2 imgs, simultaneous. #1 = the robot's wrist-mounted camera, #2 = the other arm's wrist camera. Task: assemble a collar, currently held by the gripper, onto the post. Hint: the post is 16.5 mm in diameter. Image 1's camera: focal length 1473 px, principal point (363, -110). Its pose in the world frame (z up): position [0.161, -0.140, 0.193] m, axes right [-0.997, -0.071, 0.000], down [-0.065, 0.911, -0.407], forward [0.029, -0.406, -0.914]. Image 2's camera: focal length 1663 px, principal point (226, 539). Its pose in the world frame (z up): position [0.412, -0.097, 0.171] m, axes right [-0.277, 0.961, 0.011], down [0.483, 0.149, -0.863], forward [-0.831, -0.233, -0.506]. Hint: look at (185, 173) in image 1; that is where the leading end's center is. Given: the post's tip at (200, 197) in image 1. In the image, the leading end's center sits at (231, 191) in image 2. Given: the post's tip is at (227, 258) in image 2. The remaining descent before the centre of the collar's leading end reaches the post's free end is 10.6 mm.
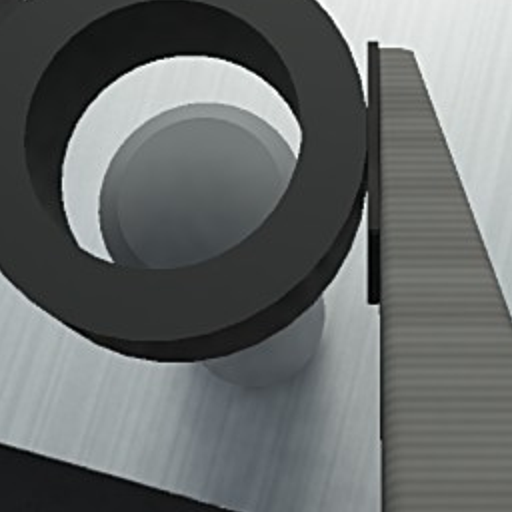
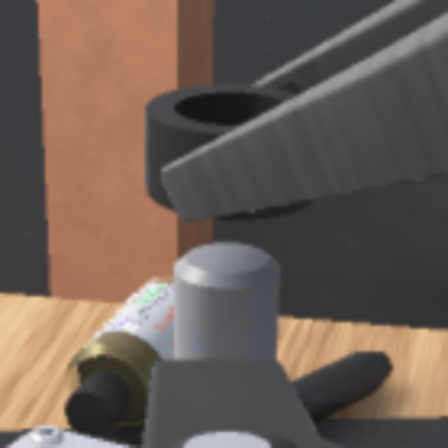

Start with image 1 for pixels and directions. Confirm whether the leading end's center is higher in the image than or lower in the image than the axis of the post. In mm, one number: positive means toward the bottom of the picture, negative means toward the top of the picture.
0.6
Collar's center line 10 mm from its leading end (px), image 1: (168, 139)
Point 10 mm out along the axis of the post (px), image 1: (186, 168)
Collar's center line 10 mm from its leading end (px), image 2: (233, 127)
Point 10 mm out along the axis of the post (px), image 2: (228, 195)
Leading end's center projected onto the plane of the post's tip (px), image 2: (230, 258)
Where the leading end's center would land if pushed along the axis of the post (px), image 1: (200, 205)
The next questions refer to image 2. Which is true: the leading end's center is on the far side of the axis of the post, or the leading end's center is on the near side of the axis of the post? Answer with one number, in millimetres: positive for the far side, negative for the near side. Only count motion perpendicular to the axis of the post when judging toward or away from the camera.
-0.1
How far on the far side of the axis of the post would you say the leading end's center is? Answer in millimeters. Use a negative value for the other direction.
-0.1
